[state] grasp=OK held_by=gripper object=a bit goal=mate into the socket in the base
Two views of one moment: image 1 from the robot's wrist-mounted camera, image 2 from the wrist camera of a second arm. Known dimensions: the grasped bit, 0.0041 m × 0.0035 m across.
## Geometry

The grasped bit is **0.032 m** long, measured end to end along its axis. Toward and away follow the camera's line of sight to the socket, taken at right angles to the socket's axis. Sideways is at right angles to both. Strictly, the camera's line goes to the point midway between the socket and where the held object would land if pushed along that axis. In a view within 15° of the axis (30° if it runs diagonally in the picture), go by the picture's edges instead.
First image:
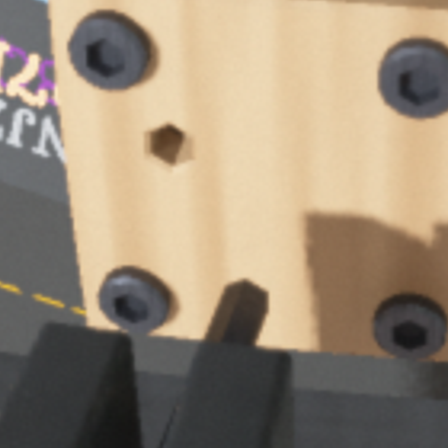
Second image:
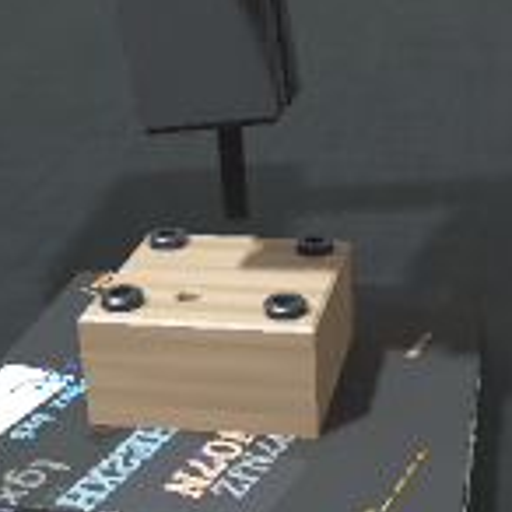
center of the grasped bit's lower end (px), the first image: x=248, y=295
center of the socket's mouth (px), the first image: x=170, y=148
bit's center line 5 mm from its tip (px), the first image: x=232, y=335
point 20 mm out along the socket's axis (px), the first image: x=112, y=301
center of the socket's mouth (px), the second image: x=188, y=294
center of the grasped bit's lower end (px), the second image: x=236, y=219
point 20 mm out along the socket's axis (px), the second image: x=179, y=177
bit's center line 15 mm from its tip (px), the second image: x=229, y=133
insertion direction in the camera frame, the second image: [0.01, 0.92, 0.40]
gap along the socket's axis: 10.2 mm
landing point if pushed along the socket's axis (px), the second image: x=240, y=276
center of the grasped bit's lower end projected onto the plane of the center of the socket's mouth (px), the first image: x=267, y=219

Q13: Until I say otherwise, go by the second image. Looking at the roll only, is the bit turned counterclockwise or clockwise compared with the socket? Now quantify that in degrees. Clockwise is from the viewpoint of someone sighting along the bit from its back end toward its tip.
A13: 0 degrees

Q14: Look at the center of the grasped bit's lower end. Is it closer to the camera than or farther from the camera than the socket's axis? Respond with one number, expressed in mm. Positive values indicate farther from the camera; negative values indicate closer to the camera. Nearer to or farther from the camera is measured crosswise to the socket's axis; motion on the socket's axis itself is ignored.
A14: 6.1

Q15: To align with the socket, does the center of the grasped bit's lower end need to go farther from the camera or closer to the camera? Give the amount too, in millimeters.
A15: closer, 6.1 mm

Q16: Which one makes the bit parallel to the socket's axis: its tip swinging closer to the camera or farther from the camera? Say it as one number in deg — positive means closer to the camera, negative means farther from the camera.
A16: 5

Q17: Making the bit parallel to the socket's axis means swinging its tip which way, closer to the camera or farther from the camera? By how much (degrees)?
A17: closer, 5 degrees

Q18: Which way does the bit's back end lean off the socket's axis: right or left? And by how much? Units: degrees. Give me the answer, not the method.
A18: left, 1 degree

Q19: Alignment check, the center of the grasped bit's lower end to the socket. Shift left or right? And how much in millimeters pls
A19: left, 8.6 mm

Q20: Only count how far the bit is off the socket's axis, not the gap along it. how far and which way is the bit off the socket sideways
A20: 8.6 mm right
